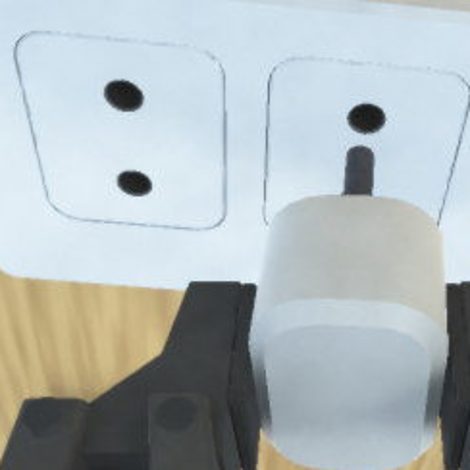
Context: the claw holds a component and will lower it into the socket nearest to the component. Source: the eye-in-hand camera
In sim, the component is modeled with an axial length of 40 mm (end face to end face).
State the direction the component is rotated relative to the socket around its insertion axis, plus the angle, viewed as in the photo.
counterclockwise, 6°
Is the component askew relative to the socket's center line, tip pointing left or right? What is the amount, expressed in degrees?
Right, 2 degrees
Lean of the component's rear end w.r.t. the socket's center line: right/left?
Left
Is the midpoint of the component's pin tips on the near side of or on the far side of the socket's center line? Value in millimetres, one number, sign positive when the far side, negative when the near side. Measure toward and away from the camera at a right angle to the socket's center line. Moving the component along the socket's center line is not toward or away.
-0.6
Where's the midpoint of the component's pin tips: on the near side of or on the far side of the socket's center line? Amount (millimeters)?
Near side, 0.6 mm
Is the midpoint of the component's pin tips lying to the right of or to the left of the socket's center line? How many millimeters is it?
Right, 0.1 mm
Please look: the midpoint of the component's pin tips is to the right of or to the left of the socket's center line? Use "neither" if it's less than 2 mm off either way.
neither
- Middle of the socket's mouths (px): (359, 162)
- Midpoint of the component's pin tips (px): (359, 199)
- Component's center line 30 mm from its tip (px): (350, 346)
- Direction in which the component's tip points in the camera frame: [0.05, -0.73, 0.68]
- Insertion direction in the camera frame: [0.02, -0.74, 0.67]
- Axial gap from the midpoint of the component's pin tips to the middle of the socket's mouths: 9.7 mm
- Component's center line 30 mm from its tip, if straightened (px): (358, 348)
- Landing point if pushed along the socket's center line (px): (360, 160)
